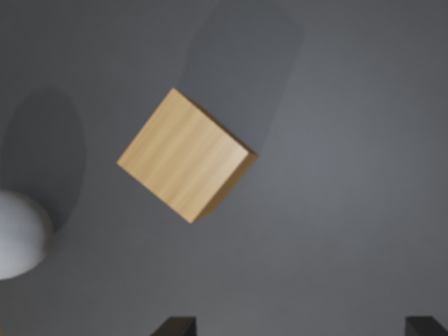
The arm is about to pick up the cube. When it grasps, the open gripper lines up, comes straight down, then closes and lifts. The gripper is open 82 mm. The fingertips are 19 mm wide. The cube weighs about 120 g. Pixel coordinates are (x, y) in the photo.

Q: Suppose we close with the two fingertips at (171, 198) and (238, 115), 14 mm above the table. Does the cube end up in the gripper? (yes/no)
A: yes
